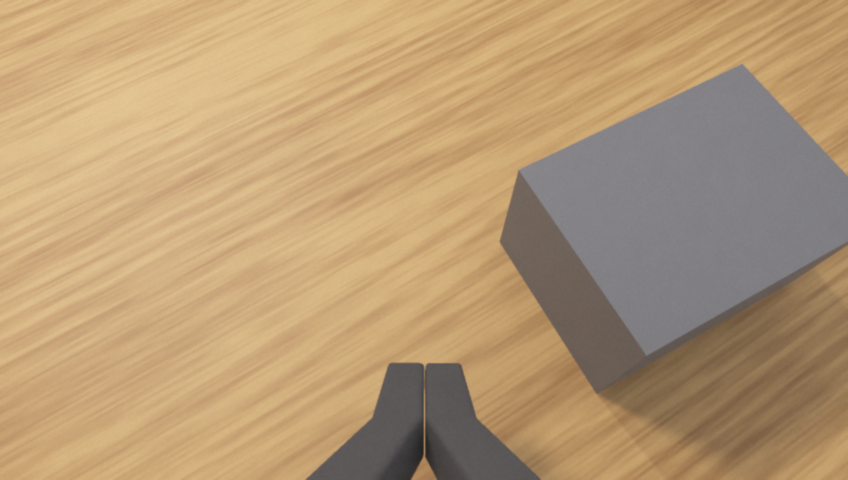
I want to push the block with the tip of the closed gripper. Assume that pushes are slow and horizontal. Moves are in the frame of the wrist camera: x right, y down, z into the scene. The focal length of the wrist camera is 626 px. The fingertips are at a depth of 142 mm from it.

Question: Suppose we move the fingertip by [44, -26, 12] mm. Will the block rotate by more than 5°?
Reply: No
